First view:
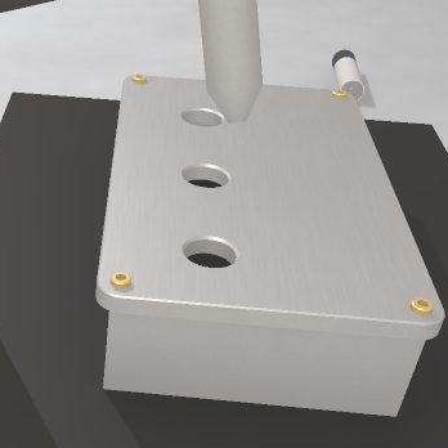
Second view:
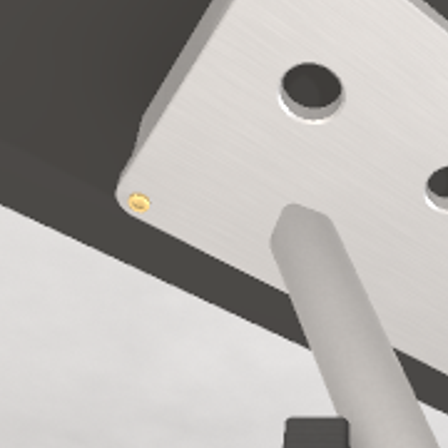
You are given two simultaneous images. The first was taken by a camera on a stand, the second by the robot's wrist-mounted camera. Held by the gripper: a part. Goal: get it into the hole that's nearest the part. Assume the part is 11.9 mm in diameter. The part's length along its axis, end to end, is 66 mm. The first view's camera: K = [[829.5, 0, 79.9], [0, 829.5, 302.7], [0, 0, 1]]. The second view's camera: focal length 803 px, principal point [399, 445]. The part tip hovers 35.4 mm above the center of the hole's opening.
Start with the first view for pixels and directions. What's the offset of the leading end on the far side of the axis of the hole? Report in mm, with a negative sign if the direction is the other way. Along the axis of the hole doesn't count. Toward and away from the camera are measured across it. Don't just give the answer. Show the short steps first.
The first view: leading end at [237, 120], hole at [210, 251]
The second view: leading end at [291, 212], hole at [311, 94]
Let g be the gap along the axis, d the offset away from the first view's camera, and s the offset to the right in the first view
s ≈ 1.2 mm
In the first view it looks 28.9 mm out along the axis: 0.84 g + 0.54 d = 28.9
In the second view it looks -1.8 mm across the axis (right is positive): 0.8 d - 0.6 s = -1.8
Solving: g = 35.3 mm, d = -1.4 mm
Answer: -1.4
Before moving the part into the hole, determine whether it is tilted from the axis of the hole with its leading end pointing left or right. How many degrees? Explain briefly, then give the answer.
Leading end at [237, 120]
20 mm back along its center line: [229, 25]
If it were straight, that would be at [253, 29]
The difference has a component of 24.1 px left
At about 4.9 px/mm, that's 24.1 / 4.9 = 4.9 mm
Its rear end leans asin(4.9 / 20) = 14° that way, so its leading end points right
Answer: Right, 14°
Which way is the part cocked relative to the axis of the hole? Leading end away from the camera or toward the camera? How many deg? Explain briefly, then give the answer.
If it were straight, the part would be seen about 66° from end-on
It's seen about 80° from end-on
Its rear end leans 80 - 66 = 14° away from the camera, so its leading end points toward the camera
Answer: Toward, 14°
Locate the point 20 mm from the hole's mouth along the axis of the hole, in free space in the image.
[222, 179]
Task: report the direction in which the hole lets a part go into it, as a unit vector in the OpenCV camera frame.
[-0.04, 0.79, 0.61]
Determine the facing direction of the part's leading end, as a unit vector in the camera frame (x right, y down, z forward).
[0.15, 0.92, 0.36]
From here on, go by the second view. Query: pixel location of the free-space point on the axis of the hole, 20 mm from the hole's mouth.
[306, 158]
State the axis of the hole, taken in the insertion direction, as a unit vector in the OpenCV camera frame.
[-0.01, -0.84, 0.54]
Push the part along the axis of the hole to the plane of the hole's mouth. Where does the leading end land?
[302, 93]
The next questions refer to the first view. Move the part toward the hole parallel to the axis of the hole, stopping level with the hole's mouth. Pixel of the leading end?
[214, 255]
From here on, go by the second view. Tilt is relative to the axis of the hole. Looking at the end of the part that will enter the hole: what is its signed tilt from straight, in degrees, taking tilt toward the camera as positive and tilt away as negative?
-4°
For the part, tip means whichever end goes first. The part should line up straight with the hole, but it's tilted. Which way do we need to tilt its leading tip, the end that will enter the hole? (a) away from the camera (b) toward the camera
b
